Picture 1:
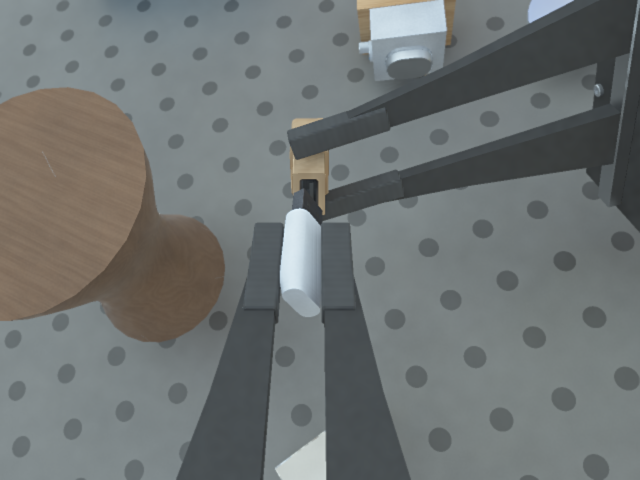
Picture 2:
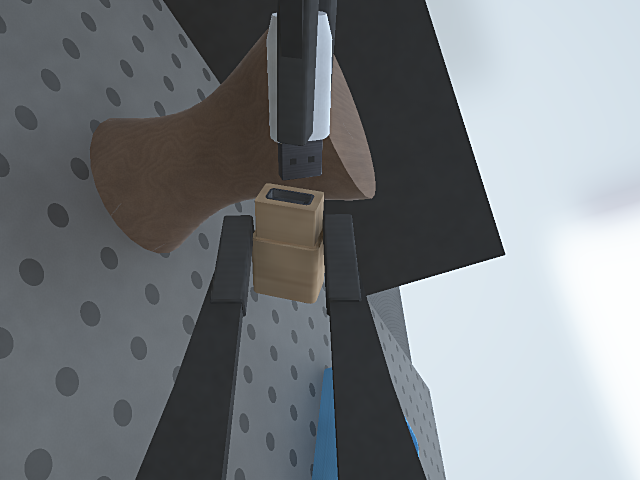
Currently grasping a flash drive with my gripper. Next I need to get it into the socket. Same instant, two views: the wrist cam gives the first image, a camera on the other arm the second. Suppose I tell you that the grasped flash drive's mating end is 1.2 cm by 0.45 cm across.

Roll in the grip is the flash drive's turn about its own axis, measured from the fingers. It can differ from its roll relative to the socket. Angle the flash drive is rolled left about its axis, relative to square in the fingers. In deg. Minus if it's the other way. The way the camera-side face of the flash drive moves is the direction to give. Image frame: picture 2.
-32.0
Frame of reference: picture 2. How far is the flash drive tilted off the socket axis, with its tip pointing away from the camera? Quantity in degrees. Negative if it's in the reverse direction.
-2.2
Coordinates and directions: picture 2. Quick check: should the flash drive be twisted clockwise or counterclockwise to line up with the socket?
clockwise
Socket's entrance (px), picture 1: [309, 194]
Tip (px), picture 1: [308, 201]
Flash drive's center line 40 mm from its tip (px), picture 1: [302, 292]
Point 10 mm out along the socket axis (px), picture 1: [308, 212]
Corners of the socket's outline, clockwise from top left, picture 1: [301, 180], [316, 180], [316, 208], [302, 208]
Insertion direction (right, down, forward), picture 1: [0.01, -0.67, 0.74]
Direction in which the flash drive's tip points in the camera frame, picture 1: [0.04, -0.70, 0.72]
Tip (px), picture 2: [300, 175]
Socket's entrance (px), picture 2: [289, 196]
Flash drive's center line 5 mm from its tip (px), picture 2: [300, 159]
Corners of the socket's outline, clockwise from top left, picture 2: [272, 189], [312, 195], [308, 204], [267, 197]
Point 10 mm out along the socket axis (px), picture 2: [290, 167]
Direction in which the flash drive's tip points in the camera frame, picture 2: [-0.01, 0.84, 0.55]
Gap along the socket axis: 8 mm
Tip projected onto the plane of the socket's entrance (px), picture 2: [299, 197]
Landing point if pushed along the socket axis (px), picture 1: [308, 188]
